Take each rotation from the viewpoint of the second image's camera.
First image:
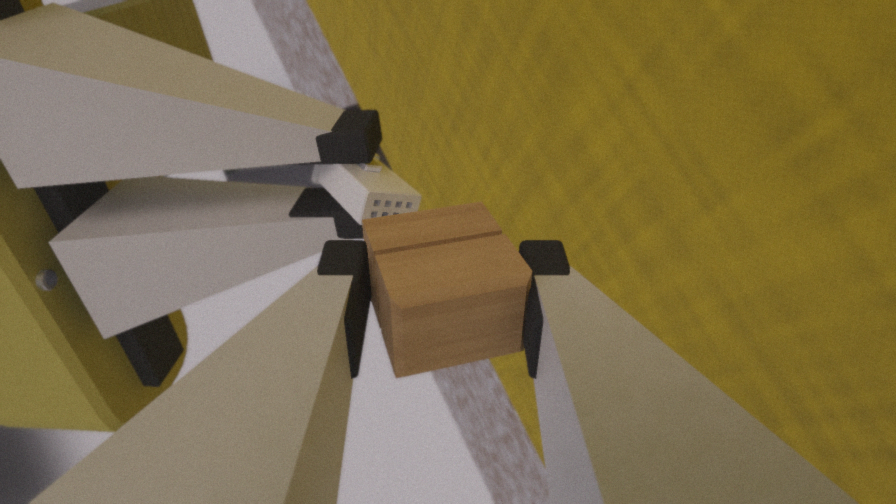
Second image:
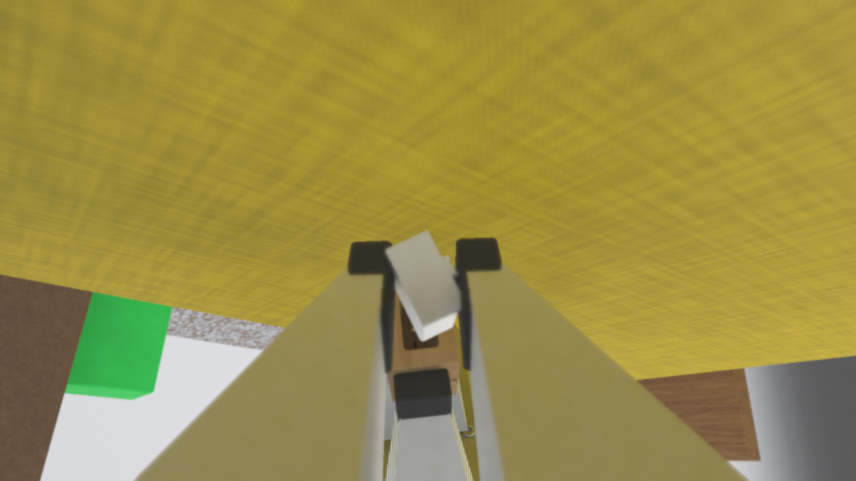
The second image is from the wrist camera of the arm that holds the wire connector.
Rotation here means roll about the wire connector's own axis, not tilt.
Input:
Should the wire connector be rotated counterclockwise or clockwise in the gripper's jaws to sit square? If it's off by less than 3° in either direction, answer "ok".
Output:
clockwise
